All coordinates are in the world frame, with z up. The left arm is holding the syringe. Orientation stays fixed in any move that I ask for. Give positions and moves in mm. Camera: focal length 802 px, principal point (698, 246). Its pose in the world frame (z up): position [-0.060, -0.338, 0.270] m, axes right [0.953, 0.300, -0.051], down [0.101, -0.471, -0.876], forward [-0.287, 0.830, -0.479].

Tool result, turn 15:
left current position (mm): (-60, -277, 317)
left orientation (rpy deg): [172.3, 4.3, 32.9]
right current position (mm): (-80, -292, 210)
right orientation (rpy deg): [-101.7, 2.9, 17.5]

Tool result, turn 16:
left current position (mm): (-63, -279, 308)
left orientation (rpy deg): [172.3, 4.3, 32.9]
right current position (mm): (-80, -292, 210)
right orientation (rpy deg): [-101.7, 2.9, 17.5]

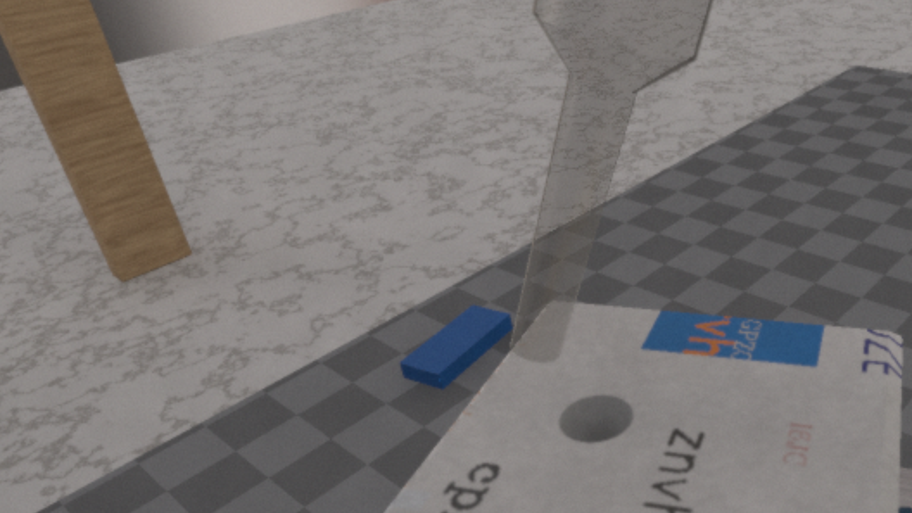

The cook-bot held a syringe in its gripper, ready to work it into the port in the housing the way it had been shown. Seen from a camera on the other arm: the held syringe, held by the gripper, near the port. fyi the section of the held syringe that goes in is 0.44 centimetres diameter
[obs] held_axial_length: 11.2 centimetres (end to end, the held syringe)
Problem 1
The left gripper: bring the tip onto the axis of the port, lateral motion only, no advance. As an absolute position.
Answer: (-59, -279, 308)
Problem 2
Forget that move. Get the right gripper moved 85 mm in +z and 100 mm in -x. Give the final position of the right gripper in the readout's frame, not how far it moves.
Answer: (-180, -292, 295)
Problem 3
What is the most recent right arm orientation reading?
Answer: [-101.7, 2.9, 17.5]
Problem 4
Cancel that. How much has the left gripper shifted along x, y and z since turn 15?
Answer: (-3, -2, -9)
